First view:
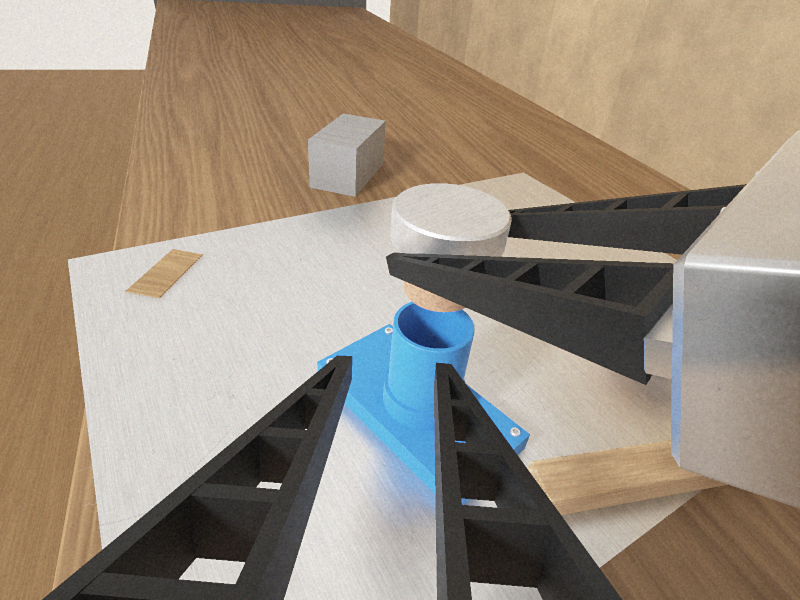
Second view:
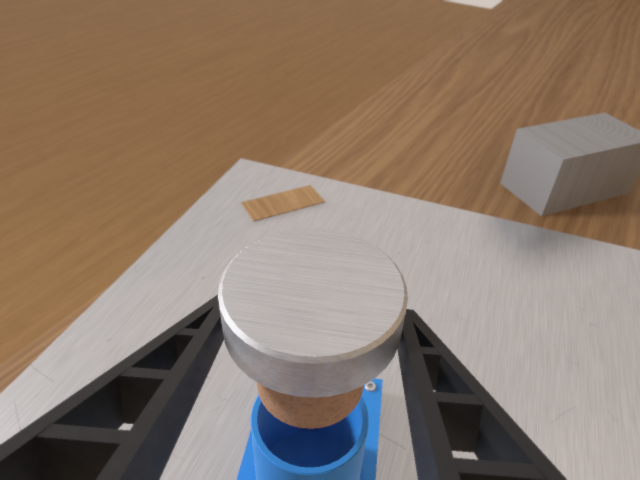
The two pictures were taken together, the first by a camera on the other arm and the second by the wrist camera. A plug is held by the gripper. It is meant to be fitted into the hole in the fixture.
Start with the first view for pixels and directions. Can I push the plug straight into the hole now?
Yes. It's lined up and straight, so push it straight in.
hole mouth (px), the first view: x=434, y=323
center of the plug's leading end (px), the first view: x=439, y=289
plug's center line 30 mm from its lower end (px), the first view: x=448, y=229
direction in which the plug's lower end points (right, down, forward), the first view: [-0.08, 0.79, 0.61]
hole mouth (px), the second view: x=310, y=415
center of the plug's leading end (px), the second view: x=310, y=379
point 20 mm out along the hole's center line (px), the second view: x=311, y=378
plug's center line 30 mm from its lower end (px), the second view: x=312, y=309
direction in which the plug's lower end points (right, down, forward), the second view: [-0.04, 0.78, 0.63]
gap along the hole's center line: 19.8 mm
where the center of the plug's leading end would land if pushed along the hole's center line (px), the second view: x=309, y=416
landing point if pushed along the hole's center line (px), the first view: x=434, y=323
